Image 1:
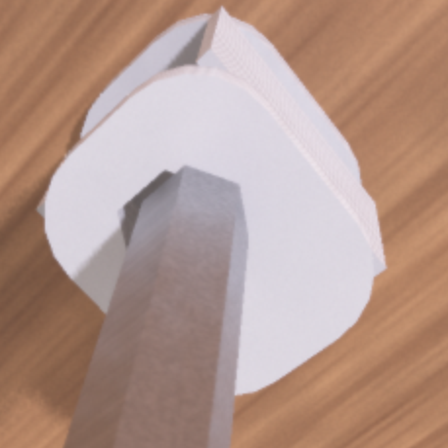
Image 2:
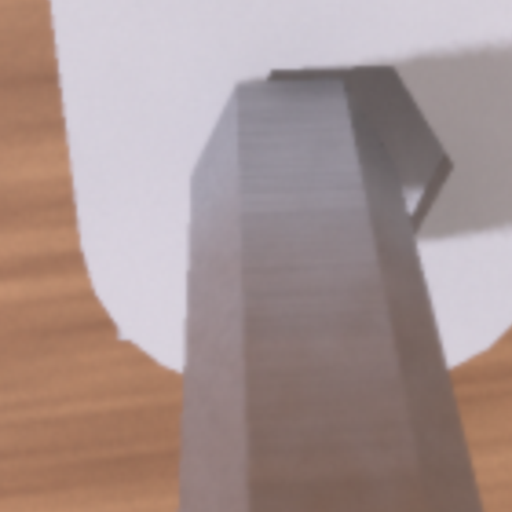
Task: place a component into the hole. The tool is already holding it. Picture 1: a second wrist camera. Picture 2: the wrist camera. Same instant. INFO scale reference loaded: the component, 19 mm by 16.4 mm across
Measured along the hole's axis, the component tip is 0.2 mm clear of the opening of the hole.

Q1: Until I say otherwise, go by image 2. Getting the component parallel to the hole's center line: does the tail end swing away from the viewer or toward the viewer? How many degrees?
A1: 0°

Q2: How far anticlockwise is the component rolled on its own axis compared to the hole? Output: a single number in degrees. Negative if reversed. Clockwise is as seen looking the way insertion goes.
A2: 0
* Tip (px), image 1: (196, 220)
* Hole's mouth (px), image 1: (178, 232)
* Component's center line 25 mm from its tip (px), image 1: (183, 284)
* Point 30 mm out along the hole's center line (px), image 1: (159, 312)
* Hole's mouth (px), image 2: (336, 170)
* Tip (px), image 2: (294, 170)
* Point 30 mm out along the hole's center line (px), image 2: (357, 292)
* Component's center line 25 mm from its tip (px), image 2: (305, 269)
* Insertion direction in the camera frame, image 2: [-0.12, -0.54, 0.83]
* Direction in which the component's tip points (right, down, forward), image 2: [-0.12, -0.54, 0.83]
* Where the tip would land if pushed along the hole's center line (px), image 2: (294, 169)
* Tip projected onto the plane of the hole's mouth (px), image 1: (196, 219)
